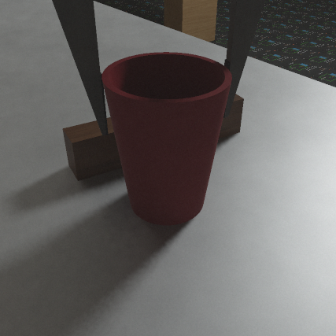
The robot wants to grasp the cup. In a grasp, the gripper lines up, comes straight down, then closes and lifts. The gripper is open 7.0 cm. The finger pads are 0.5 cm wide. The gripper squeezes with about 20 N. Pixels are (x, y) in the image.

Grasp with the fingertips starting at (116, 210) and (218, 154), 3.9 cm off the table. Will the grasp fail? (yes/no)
yes
